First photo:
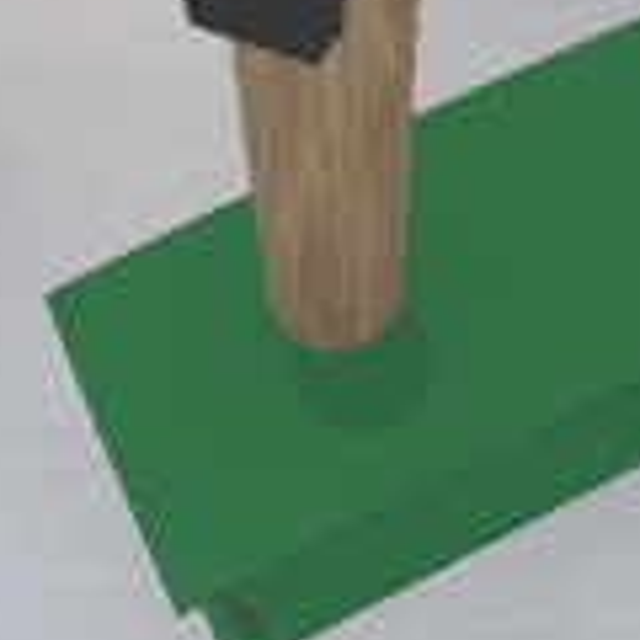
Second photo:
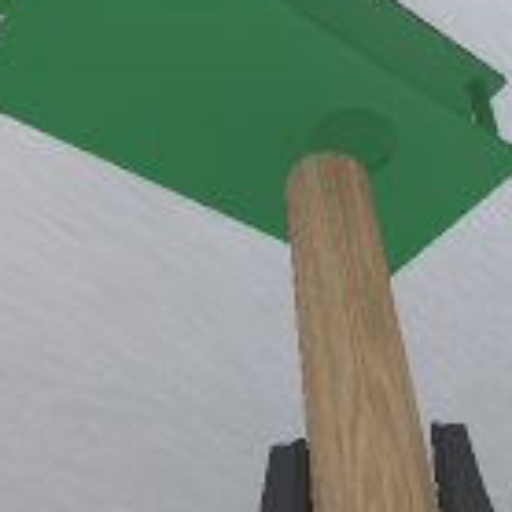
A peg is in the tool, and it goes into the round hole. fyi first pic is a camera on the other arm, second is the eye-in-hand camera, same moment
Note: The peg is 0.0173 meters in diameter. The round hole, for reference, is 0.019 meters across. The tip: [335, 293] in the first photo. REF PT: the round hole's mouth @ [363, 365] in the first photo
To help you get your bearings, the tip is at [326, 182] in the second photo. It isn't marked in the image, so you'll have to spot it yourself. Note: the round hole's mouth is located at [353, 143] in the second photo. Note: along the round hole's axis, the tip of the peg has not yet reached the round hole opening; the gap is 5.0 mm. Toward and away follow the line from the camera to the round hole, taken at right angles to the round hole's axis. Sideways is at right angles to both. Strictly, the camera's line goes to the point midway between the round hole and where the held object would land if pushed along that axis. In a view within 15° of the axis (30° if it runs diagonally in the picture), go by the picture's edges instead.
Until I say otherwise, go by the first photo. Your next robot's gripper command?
Swing the peg's back end 6.1° to the left and 8.9° away from the viewer, pivoting on its tip. Move the peg 8.6 mm toward the viewer. Then push it straight in.
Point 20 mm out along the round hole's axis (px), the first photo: [337, 285]
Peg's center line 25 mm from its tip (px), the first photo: [330, 202]
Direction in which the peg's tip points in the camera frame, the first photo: [-0.18, 0.32, 0.93]
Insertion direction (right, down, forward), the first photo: [-0.02, 0.43, 0.90]
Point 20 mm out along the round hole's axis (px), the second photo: [360, 211]
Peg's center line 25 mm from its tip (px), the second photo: [337, 254]
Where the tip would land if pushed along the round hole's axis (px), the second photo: [325, 165]
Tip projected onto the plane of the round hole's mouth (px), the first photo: [341, 312]

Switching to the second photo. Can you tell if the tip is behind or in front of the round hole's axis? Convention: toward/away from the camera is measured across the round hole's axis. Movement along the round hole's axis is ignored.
Behind

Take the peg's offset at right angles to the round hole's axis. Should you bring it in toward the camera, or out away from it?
In toward the camera
